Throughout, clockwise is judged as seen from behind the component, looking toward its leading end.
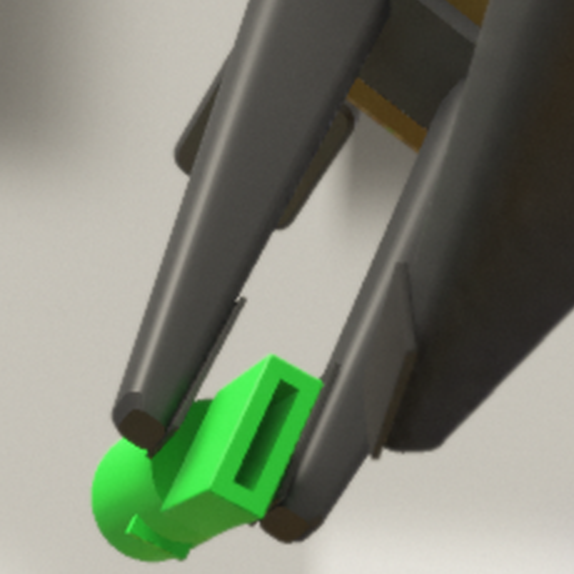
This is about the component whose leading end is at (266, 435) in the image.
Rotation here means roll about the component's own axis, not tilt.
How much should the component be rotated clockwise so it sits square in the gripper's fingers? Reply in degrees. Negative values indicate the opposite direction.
-6
